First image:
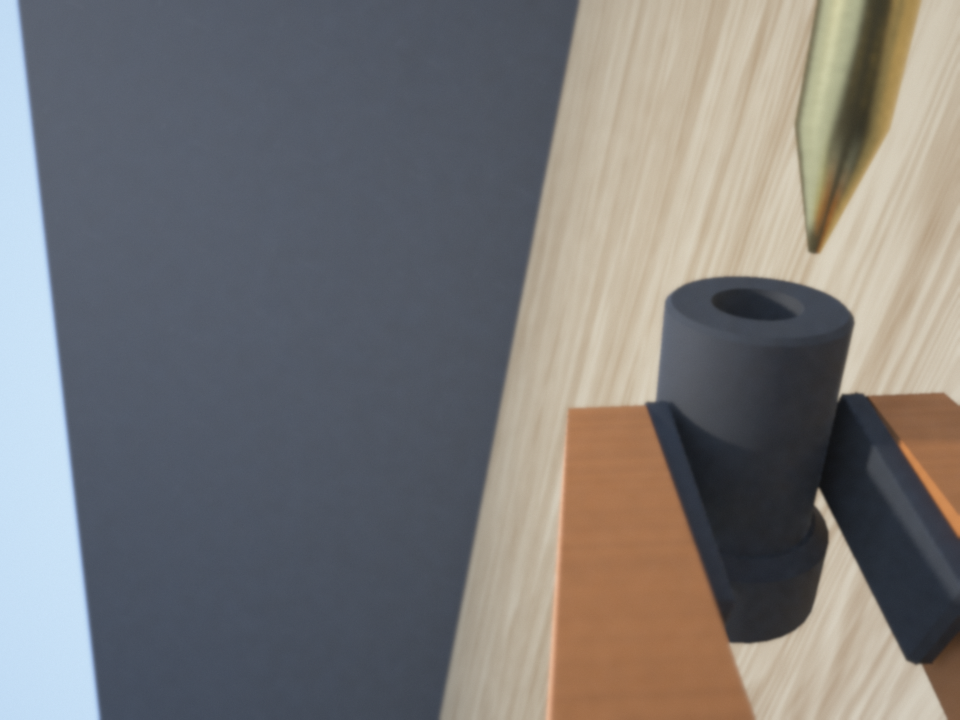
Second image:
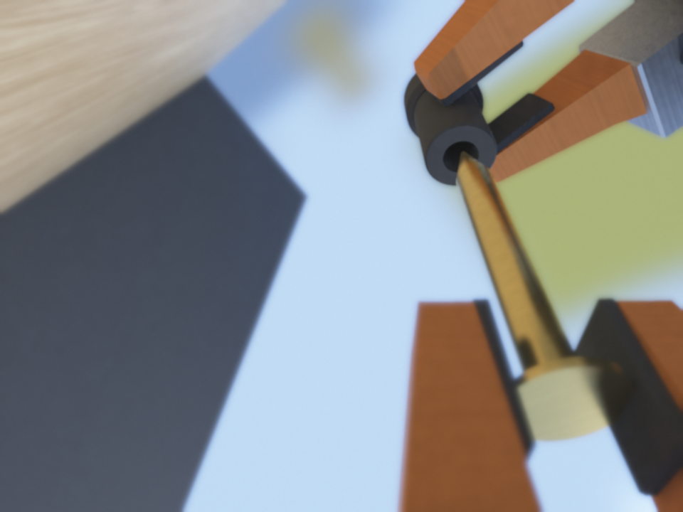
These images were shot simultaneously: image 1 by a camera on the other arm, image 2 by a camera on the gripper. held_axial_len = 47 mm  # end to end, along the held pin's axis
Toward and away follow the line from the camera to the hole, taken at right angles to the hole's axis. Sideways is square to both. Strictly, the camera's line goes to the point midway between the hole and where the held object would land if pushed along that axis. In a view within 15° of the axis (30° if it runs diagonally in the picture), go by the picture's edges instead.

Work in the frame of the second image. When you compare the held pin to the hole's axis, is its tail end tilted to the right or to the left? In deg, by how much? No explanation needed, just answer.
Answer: 1.3° right
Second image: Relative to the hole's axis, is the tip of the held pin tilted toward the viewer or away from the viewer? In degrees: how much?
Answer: 1.0° away
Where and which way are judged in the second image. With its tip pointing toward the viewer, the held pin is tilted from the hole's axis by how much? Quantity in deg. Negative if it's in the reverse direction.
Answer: -1.0
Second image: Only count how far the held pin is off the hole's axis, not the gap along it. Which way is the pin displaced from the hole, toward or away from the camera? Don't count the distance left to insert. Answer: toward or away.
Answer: toward
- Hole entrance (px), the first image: [756, 303]
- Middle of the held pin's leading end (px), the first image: [814, 252]
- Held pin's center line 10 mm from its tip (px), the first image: [849, 87]
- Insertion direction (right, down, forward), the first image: [0.03, 0.90, 0.44]
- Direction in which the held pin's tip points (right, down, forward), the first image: [0.02, 0.89, 0.46]
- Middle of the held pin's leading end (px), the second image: [463, 153]
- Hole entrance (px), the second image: [460, 157]
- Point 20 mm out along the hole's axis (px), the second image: [485, 230]
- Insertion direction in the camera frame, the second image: [0.00, -0.66, 0.75]
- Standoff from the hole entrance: 3.9 mm
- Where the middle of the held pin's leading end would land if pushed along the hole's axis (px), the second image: [459, 141]
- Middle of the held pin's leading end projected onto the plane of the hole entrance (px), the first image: [803, 308]
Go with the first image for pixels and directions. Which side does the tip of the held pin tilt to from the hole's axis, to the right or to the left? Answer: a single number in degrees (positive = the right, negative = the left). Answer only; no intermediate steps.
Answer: -1.3
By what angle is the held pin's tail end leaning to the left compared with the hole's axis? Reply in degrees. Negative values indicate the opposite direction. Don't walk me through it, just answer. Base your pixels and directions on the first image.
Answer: -1.3
